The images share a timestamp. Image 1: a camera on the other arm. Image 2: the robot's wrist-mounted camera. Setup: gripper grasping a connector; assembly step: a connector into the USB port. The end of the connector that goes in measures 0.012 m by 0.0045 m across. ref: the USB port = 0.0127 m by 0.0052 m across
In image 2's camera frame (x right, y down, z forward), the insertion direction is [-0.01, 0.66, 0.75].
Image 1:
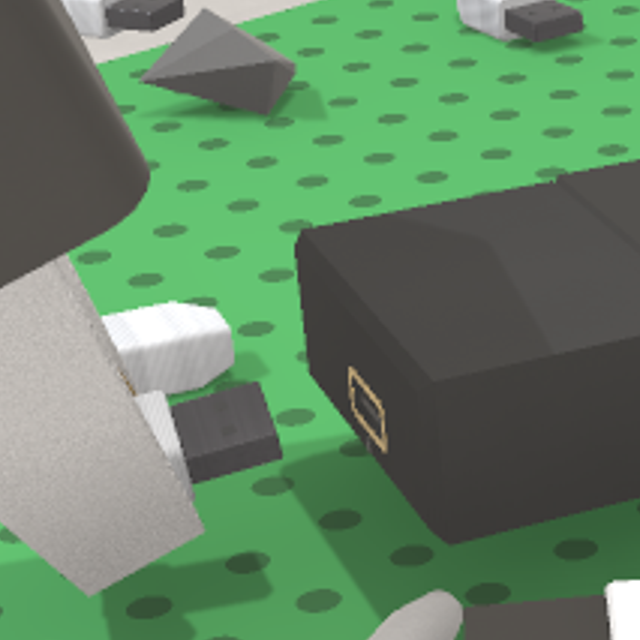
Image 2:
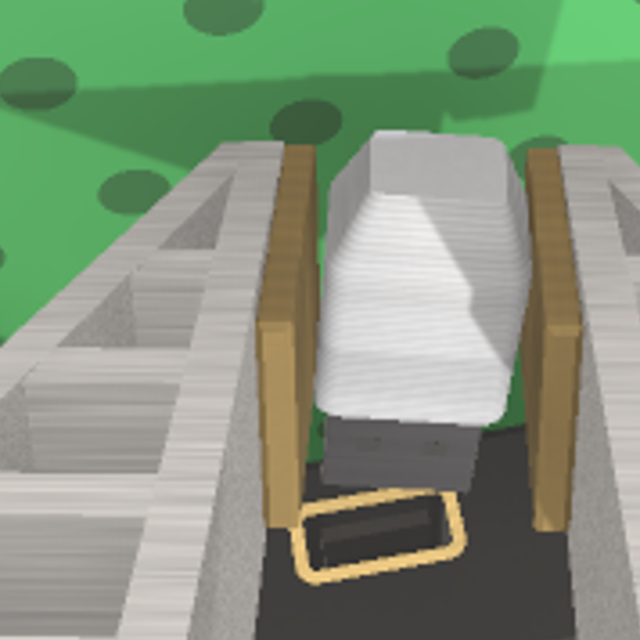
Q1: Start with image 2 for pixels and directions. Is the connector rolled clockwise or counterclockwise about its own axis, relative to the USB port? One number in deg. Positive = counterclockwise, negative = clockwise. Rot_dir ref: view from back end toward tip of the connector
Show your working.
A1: Across its tip, its midline runs from (322, 463) to (468, 471)
Matched to the USB port, that would run from (323, 475) to (466, 459)
So it's rolled about 12° clockwise
Final answer: -12
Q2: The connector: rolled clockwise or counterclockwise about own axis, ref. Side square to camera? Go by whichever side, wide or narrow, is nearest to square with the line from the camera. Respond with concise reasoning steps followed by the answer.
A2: Across its tip, its midline runs from (322, 463) to (468, 471)
Square to the camera, that would run from (323, 456) to (468, 477)
So it's rolled about 6° counterclockwise
Final answer: counterclockwise
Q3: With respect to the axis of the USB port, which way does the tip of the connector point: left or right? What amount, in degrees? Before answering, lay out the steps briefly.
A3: Tip at (395, 467)
30 mm back along its center line: (433, 205)
If it were straight, that would be at (393, 252)
The difference has a component of 41.1 px right
At about 14.54 px/mm, that's 41.1 / 14.54 = 2.8 mm
Its back end leans asin(2.8 / 30) = 5° that way, so its tip points left
Final answer: left, 5 degrees
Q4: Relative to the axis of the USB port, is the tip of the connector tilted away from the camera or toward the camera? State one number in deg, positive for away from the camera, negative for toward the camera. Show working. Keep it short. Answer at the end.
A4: Tip at (395, 467)
30 mm back along its center line: (433, 205)
If it were straight, that would be at (393, 252)
The difference has a component of 50.0 px away from the camera
At about 11.82 px/mm, that's 50.0 / 11.82 = 4.2 mm
Its back end leans asin(4.2 / 30) = 8° that way, so its tip points toward the camera
Final answer: -8
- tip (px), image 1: (271, 419)
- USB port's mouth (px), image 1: (367, 408)
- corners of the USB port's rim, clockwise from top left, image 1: (350, 372), (380, 409), (384, 445), (354, 407)
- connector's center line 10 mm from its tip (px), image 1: (195, 440)
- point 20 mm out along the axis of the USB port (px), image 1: (217, 442)
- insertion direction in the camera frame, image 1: [0.89, -0.21, 0.41]
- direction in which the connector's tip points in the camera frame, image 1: [0.93, -0.28, 0.25]
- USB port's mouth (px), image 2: (377, 531)
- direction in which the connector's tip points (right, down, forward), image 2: [-0.10, 0.76, 0.64]
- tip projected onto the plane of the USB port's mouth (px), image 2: (396, 535)
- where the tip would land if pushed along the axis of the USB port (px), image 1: (362, 398)
